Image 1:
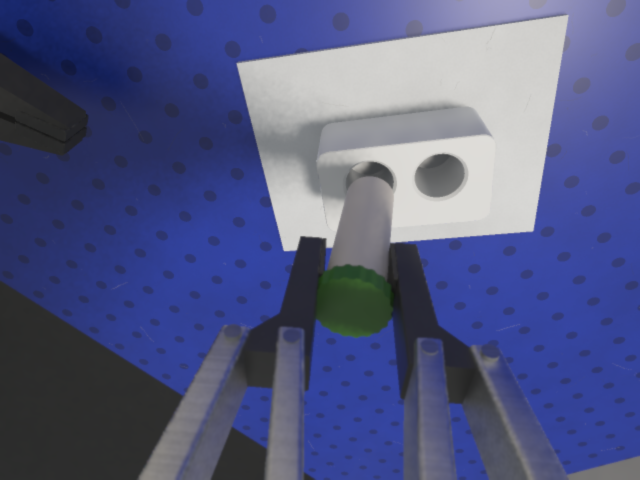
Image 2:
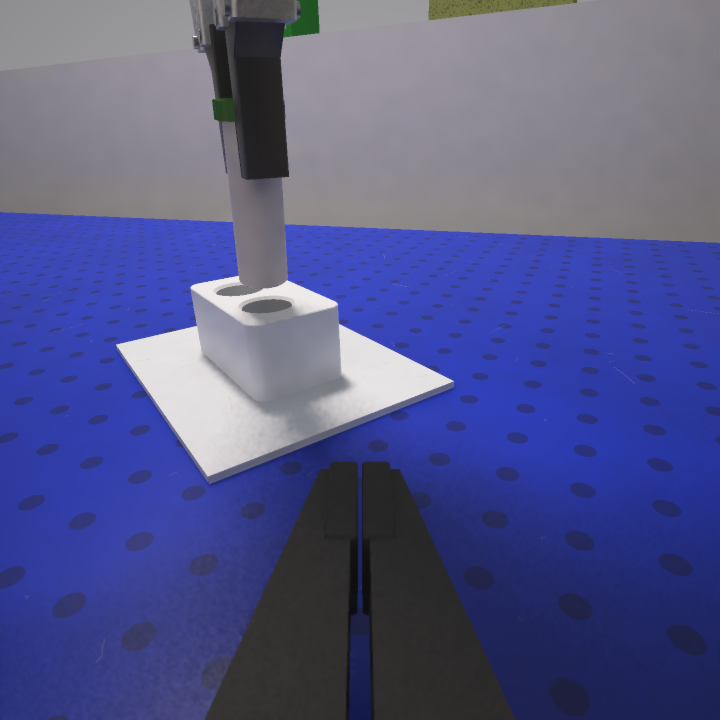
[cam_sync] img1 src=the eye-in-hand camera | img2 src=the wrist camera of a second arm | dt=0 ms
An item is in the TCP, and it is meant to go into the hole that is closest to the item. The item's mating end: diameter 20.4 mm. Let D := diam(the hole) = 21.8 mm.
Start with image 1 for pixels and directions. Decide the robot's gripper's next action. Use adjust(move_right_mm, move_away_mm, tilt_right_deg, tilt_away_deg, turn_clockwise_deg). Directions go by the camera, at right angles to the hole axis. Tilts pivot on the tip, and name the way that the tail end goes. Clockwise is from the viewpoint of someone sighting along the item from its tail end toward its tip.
adjust(0.0, 0.1, 6, 1, 0)
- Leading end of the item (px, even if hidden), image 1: x=370, y=196
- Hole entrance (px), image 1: x=369, y=184
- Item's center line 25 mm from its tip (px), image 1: x=364, y=229
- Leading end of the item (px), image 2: x=263, y=280
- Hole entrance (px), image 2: x=266, y=304
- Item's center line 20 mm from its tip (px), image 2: x=260, y=234
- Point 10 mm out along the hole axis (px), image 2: x=264, y=281
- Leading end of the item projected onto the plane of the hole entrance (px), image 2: x=266, y=304
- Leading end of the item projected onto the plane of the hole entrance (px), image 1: x=369, y=184

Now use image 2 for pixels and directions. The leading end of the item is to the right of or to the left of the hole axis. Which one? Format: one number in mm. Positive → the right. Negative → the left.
0.0

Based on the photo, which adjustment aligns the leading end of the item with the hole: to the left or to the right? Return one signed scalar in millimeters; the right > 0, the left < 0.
0.0
